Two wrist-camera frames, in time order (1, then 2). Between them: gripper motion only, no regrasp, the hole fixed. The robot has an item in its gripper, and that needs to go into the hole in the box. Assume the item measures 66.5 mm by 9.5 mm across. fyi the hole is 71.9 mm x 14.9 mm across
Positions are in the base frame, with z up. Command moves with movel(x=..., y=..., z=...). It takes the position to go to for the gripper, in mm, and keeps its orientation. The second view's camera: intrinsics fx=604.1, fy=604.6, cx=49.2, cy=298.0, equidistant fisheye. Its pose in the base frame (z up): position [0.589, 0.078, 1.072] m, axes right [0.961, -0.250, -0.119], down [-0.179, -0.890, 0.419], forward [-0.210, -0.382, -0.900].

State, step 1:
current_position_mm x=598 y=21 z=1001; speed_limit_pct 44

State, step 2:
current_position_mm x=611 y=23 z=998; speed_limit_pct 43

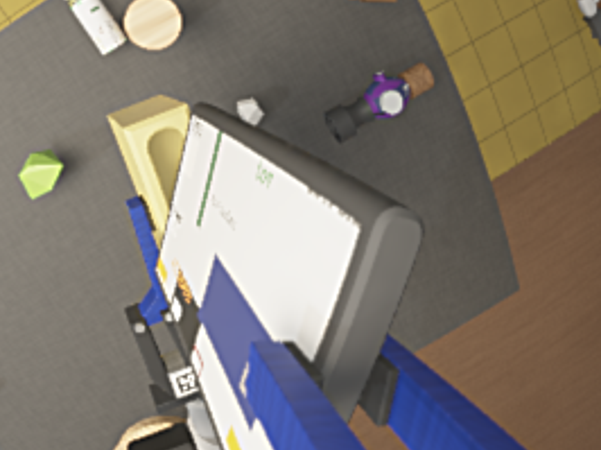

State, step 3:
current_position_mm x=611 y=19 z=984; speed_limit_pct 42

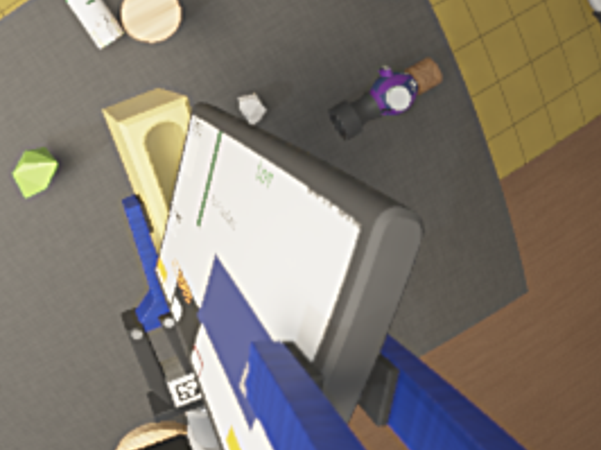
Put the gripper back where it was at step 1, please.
movel(x=598, y=21, z=1001)
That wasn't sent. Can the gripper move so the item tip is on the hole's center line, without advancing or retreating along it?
movel(x=613, y=10, z=984)
